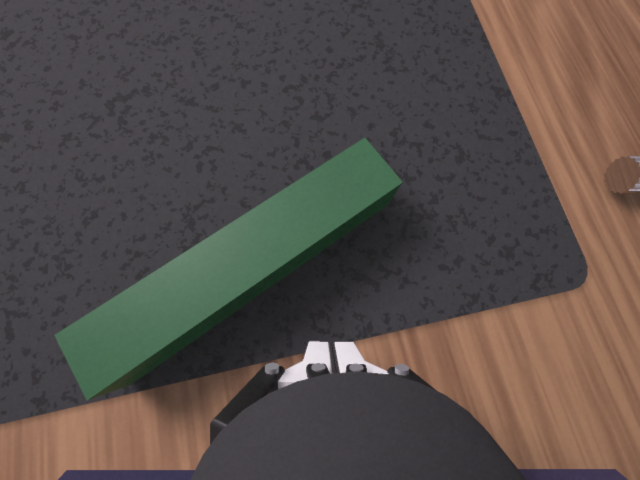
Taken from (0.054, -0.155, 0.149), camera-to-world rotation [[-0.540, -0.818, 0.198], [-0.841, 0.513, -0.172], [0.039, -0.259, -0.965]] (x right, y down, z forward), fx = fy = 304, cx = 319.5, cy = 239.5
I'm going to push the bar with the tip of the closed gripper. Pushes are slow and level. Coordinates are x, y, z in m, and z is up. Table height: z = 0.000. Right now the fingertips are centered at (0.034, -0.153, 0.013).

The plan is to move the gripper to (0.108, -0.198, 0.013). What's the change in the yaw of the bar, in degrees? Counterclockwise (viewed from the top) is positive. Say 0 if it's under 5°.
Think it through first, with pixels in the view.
The push goes from (330, 367) to (322, 177).
In the view, it goes mostly up.
The center of mass is at (250, 258).
The push's line passes right of the center of mass.
Pushing up, right of the center of mass, turns it counterclockwise.
Answer: 27
